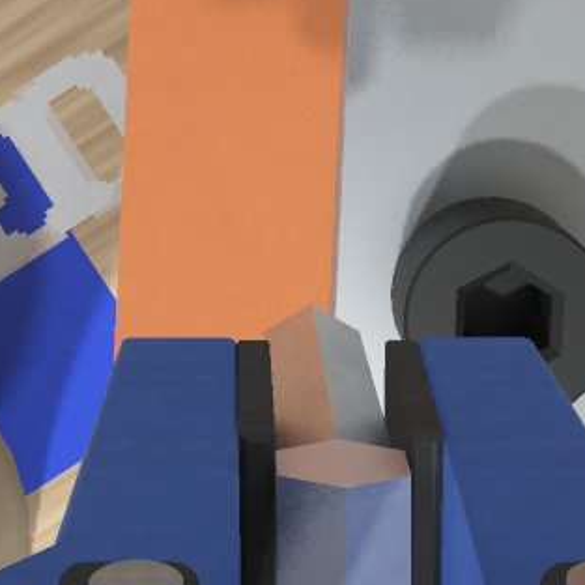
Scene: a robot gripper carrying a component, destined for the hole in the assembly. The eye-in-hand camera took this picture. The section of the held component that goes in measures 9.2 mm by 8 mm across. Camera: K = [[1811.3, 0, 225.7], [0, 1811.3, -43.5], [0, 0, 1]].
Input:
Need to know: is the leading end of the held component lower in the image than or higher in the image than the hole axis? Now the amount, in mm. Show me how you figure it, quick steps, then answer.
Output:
Tip at (310, 356), hole at (509, 322)
Gap along the axis ≈ 27.3 mm
Pushed straight in, it lands at (293, 286)
Its miss has a component of 35.9 px up in the image
Scale that way ≈ 10.05 px/mm
Offset = 35.9 / 10.05 = 3.6 mm
Answer: higher, 3.6 mm
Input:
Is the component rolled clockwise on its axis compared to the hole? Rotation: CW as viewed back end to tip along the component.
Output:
no
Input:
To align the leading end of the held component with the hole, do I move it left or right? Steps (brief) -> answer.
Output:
Tip at (310, 356), hole at (509, 322)
Gap along the axis ≈ 27.3 mm
Pushed straight in, it lands at (293, 286)
Its miss has a component of 215.7 px left
Scale that way ≈ 10.11 px/mm
Offset = 215.7 / 10.11 = 21.3 mm
Answer: right
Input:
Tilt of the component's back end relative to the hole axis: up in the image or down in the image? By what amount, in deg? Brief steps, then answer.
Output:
Tip at (310, 356)
30 mm back along its center line: (331, 475)
If it were straight, that would be at (338, 470)
The difference has a component of 5.1 px down in the image
At about 14.77 px/mm, that's 5.1 / 14.77 = 0.3 mm
Its back end leans asin(0.3 / 30) = 1° that way, so its tip points up in the image
Answer: down, 1 deg
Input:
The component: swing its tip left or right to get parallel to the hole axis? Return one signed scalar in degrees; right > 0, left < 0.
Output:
-1
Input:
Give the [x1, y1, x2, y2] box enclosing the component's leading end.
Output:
[269, 312, 352, 400]
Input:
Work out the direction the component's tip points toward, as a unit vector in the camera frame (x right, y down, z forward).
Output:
[0.00, -0.04, 1.00]
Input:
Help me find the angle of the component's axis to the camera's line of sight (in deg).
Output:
15 deg
